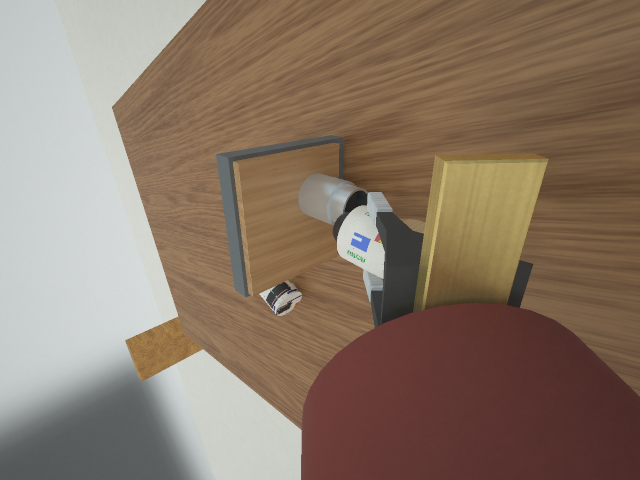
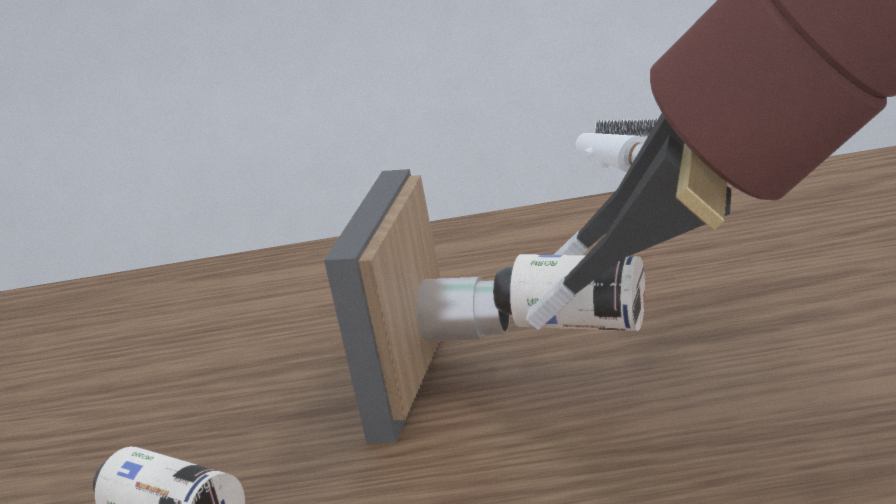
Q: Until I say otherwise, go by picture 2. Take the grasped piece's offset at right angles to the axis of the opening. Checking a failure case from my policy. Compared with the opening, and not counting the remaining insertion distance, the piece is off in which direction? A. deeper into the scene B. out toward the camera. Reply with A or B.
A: B

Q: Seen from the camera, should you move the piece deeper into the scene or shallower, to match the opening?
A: Deeper

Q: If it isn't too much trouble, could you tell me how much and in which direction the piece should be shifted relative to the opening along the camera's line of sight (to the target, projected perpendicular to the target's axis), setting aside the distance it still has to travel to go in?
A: 13 mm away from the camera

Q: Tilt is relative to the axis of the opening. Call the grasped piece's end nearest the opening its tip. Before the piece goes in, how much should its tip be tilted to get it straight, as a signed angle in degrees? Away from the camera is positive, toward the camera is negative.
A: -2.8°

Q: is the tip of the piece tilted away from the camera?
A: yes

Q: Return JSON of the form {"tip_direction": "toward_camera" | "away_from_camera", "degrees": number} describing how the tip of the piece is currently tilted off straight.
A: {"tip_direction": "away_from_camera", "degrees": 2.8}

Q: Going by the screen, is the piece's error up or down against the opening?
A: The error is up on the screen.

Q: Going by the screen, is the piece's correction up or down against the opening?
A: The correction is down on the screen.

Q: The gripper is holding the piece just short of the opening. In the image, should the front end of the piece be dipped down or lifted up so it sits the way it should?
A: down
